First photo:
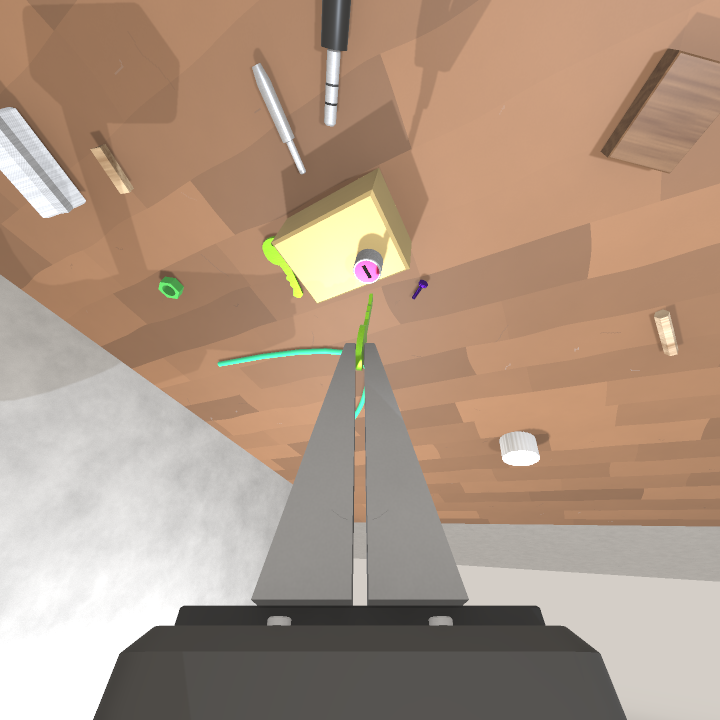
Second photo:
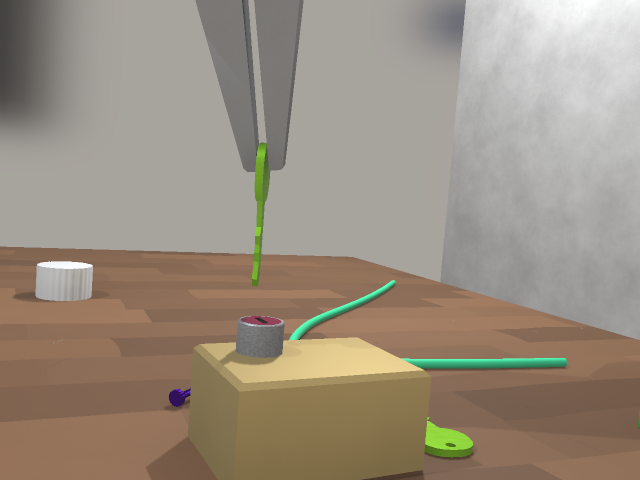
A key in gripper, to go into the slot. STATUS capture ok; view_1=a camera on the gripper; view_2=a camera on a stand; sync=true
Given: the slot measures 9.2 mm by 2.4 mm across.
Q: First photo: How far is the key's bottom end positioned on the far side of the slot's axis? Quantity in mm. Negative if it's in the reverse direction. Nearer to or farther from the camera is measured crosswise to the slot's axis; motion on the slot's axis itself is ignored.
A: +8
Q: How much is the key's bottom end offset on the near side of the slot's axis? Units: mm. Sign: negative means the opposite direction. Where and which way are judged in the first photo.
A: -8
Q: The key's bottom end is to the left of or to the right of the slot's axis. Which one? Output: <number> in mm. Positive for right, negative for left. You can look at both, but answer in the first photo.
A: +6
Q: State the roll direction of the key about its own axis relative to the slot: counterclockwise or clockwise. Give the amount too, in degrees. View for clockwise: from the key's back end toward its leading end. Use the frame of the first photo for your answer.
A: 29° clockwise
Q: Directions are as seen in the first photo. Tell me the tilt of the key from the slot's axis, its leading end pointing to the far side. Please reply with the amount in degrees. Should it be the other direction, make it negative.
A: 0
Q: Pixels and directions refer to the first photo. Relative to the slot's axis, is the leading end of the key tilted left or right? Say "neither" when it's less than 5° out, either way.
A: neither
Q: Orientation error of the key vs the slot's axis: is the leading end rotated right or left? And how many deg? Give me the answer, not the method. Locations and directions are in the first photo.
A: 0°
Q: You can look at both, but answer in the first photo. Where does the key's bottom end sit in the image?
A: [371, 296]
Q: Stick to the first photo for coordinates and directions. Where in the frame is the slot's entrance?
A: [366, 271]
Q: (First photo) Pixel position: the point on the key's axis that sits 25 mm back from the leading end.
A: [366, 324]
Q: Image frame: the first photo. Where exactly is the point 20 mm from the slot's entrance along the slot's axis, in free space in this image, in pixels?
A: [362, 292]
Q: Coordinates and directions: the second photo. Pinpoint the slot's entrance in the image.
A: [261, 320]
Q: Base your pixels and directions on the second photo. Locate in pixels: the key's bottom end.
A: [255, 285]
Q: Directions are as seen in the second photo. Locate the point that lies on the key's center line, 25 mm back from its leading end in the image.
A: [259, 219]
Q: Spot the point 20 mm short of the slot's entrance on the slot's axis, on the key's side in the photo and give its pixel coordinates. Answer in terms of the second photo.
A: [265, 265]
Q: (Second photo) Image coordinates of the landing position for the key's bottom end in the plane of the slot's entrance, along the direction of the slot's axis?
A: [253, 314]
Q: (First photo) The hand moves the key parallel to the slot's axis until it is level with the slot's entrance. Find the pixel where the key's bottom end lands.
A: [373, 285]
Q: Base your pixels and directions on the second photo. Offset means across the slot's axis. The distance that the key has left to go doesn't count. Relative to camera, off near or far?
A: Far
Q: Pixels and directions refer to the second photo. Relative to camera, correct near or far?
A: Near
